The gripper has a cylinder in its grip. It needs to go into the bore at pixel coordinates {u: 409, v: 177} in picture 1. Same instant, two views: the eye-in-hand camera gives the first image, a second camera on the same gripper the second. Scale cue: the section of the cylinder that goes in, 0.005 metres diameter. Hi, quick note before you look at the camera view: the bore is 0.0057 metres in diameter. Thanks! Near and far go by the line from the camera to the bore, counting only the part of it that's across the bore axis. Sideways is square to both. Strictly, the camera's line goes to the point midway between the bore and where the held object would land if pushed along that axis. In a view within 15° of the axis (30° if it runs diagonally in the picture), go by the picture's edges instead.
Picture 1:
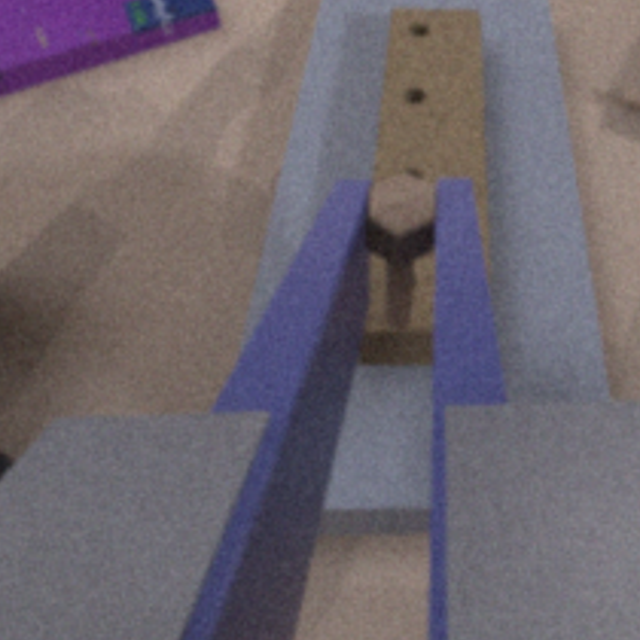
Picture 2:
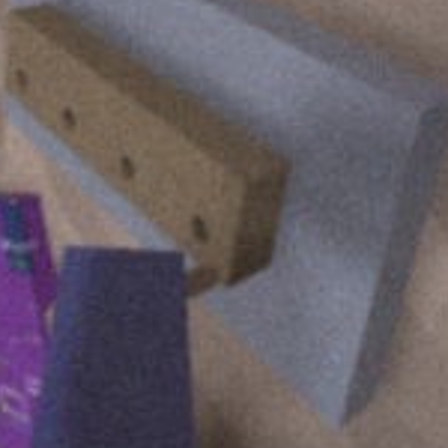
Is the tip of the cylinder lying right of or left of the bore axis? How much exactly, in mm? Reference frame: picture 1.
2 mm left

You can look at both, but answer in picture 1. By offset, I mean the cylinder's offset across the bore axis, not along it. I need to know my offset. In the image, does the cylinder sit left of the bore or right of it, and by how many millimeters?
Left of it, 2 mm

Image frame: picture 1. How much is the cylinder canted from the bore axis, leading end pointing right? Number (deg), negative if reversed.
-2

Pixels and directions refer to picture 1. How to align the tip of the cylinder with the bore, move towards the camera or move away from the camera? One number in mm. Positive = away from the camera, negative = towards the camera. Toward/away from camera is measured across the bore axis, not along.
37

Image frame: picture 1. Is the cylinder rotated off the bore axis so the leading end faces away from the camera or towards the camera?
towards

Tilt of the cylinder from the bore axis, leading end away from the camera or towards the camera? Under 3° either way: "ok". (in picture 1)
towards
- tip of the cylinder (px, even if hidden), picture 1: (398, 320)
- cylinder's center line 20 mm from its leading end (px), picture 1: (400, 252)
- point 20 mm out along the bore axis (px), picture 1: (410, 119)
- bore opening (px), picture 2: (127, 168)
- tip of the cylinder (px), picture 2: (211, 275)
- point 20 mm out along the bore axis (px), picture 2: (55, 194)
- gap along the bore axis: 7 mm
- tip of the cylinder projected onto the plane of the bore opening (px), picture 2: (236, 262)
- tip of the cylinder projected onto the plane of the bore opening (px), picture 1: (398, 338)

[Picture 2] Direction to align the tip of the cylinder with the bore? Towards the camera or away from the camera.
away

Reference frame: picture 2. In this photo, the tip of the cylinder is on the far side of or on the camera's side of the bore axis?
camera's side
